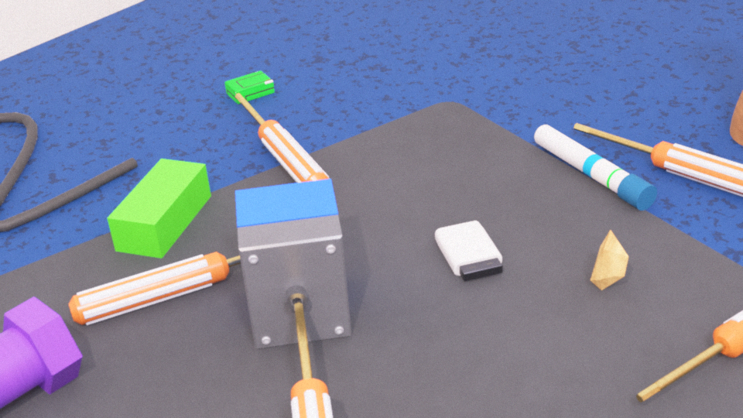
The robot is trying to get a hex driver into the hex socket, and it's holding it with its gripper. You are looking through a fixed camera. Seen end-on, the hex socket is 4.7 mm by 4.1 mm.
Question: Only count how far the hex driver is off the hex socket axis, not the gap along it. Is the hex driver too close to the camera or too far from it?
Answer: Too far
